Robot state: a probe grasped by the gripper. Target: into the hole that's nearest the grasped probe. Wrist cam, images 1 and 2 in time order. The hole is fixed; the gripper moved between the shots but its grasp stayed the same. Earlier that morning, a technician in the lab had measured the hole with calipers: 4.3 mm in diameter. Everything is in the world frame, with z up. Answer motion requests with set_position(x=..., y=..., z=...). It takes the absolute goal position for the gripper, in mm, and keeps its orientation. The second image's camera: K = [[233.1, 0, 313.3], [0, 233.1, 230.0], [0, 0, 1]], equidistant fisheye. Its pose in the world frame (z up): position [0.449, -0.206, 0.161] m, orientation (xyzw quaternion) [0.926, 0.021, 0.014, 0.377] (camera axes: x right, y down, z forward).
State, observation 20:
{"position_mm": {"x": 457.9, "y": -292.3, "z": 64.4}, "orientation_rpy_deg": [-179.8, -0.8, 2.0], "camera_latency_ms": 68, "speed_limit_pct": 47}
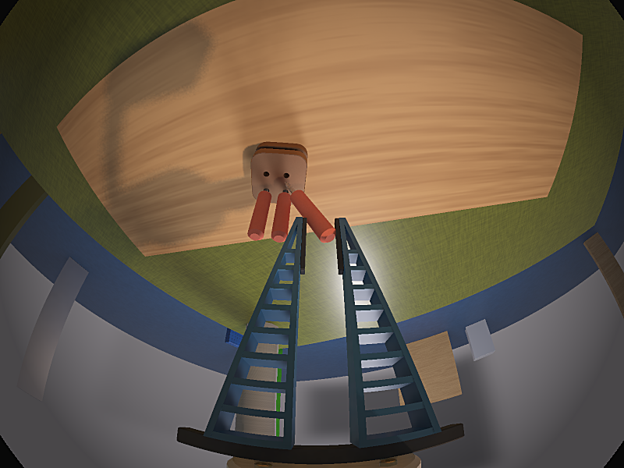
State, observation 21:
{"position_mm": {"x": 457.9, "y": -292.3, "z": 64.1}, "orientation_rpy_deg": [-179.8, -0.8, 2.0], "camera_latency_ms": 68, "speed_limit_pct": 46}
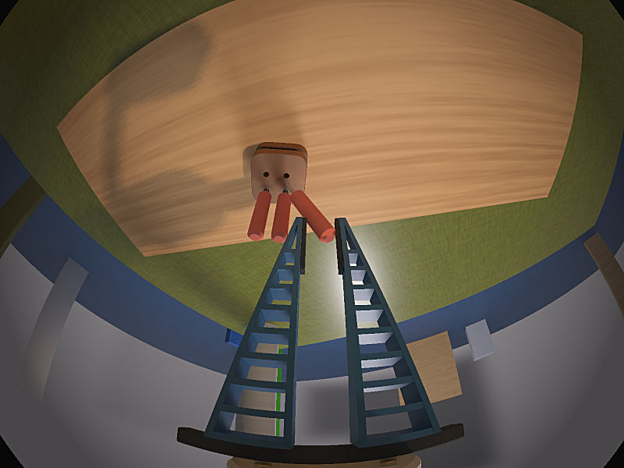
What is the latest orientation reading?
[-179.8, -0.8, 2.0]
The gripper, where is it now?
{"x": 457.9, "y": -292.3, "z": 64.1}
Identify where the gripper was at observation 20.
{"x": 457.9, "y": -292.3, "z": 64.4}
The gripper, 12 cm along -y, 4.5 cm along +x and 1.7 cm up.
set_position(x=502.9, y=-412.3, z=81.1)
